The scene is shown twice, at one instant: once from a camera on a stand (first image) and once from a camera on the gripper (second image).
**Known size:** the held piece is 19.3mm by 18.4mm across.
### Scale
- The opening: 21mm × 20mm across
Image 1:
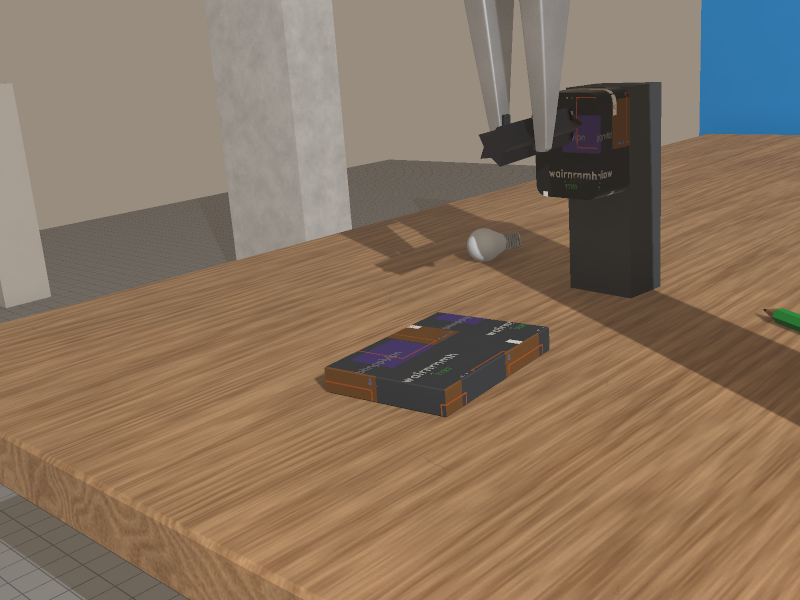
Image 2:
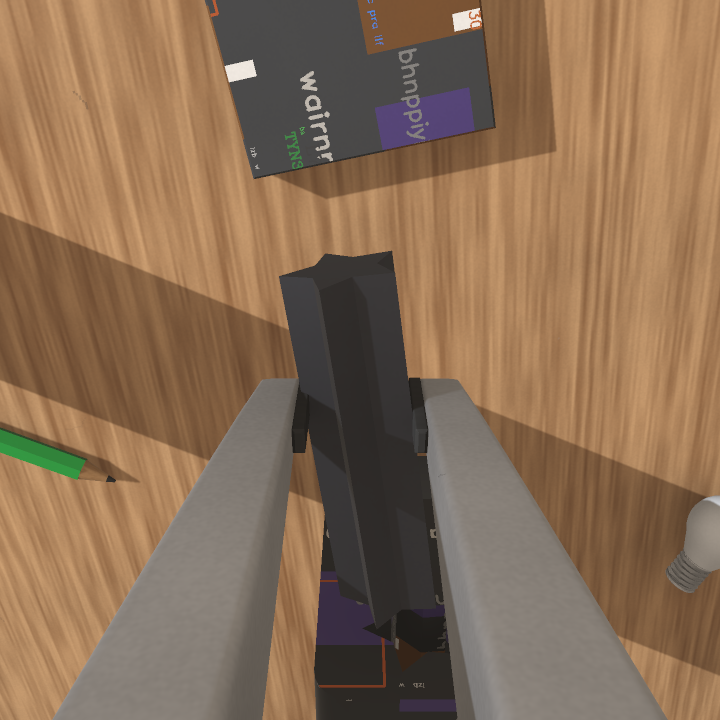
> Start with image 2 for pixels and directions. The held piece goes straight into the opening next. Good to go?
No. Tilt the held piece's back end 8 deg right, pivoting on its leading end. Move the held piece 5 mm right. Then guide it straight in.
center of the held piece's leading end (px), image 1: [562, 125]
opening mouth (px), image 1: [566, 123]
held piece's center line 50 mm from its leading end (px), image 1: [511, 141]
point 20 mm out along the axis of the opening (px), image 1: [543, 127]
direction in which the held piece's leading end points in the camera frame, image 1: [0.64, -0.29, 0.71]
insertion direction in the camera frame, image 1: [0.74, -0.23, 0.63]
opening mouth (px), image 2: [416, 628]
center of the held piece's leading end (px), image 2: [391, 590]
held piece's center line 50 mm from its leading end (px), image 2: [356, 361]
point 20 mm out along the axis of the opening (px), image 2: [420, 552]
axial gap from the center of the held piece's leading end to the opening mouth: 10 mm
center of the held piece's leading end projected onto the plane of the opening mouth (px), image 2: [390, 627]
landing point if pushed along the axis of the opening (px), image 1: [574, 123]

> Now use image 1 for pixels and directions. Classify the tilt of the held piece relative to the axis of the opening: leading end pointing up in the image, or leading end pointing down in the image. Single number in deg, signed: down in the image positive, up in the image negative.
-4

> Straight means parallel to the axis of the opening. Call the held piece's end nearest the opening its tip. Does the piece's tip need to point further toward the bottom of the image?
Yes
